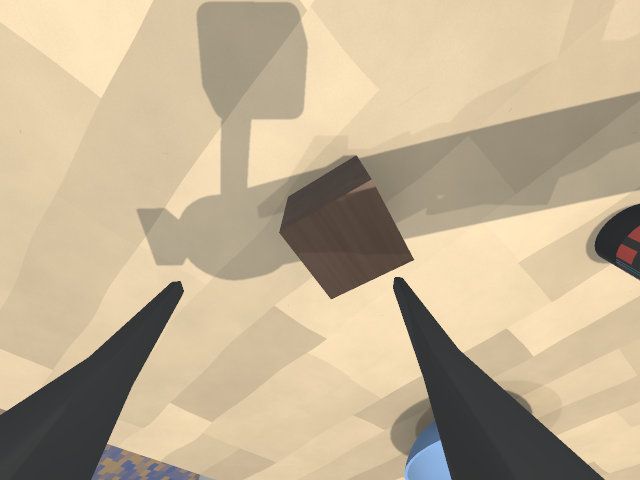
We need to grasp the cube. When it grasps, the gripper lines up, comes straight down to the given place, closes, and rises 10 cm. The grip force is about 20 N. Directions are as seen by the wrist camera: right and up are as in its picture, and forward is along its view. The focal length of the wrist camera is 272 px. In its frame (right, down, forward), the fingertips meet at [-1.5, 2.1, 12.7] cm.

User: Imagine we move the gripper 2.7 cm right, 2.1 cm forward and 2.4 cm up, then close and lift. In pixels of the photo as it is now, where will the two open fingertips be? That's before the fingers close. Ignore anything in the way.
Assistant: [251, 235] and [432, 232]

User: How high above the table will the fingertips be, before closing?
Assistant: 2.5 cm

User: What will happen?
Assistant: It's held firmly, and lifts cleanly.

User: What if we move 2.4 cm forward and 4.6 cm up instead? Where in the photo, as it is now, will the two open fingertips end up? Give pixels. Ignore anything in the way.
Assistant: [204, 196] and [381, 193]
